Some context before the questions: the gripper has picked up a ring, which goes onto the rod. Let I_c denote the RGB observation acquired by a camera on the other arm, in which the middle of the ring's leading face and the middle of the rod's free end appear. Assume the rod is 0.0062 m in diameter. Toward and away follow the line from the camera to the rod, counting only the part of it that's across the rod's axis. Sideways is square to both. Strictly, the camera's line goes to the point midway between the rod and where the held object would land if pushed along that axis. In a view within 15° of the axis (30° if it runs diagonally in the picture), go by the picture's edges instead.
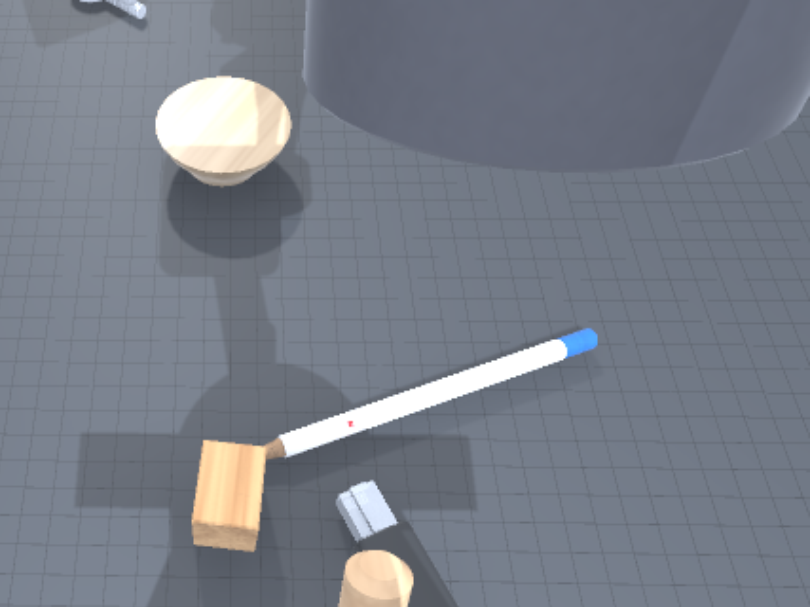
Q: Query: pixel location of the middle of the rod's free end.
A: x=380, y=564
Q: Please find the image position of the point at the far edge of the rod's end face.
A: x=384, y=551
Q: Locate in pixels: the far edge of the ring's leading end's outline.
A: x=542, y=8
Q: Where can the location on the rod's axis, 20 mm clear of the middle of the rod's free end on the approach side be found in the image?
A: x=421, y=371
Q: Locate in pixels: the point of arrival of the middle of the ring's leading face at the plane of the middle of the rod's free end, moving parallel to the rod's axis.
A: x=411, y=554
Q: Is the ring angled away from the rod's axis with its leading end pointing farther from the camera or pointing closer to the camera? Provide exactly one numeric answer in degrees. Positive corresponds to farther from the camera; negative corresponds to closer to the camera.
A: 11
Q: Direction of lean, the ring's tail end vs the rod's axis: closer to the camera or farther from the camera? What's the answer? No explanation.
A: Closer
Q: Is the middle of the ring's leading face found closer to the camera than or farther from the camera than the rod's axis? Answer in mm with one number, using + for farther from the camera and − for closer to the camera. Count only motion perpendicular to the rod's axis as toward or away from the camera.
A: 2.4
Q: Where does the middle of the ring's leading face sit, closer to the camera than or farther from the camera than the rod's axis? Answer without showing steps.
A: Farther
